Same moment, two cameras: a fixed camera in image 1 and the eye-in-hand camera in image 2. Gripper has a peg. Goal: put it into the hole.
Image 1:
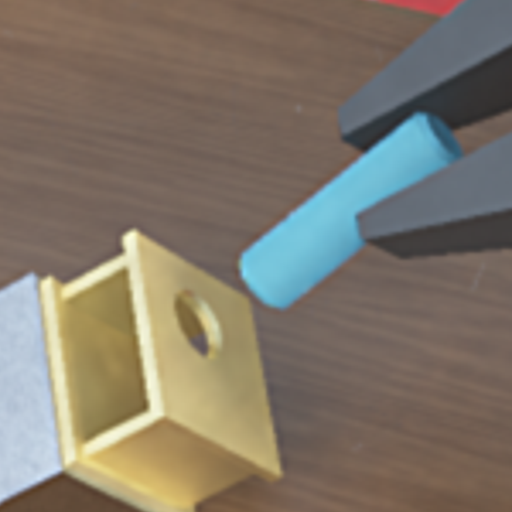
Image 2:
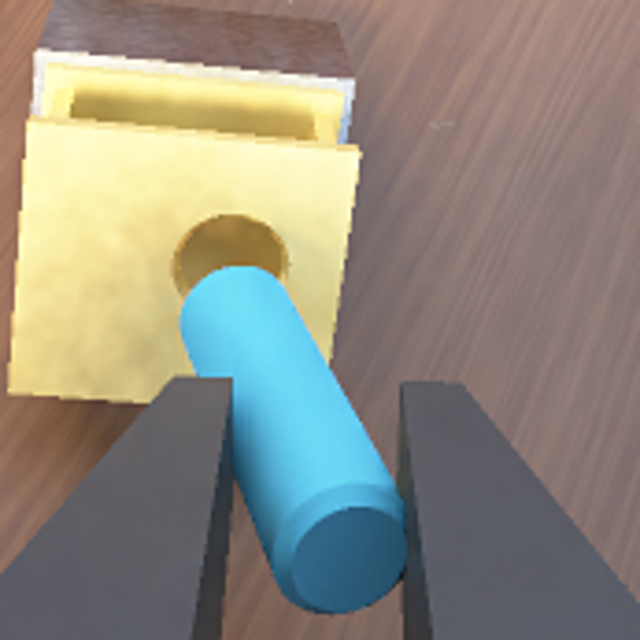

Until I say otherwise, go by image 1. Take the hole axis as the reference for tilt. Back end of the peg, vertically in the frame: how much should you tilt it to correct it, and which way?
10°, down
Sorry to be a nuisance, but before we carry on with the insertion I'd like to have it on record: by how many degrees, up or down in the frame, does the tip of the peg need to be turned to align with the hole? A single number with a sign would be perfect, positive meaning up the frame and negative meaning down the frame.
+10°
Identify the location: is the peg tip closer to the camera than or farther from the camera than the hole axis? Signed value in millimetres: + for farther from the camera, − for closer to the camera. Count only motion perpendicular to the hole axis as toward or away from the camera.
-3
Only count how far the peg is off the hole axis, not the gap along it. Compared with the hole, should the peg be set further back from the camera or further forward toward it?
Further back
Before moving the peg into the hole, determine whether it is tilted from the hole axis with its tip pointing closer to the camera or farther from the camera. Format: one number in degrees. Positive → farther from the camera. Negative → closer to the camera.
-4
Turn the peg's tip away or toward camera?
away
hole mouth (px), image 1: (198, 324)
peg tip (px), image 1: (259, 284)
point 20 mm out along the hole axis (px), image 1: (266, 288)
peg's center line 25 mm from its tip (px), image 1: (339, 220)
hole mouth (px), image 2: (230, 267)
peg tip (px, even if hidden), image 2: (233, 312)
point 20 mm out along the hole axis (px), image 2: (233, 331)
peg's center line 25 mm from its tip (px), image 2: (276, 403)
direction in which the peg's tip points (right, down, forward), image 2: [-0.25, -0.28, 0.93]
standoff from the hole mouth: 20 mm
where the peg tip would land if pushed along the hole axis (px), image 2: (230, 249)
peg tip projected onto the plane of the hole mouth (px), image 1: (190, 321)
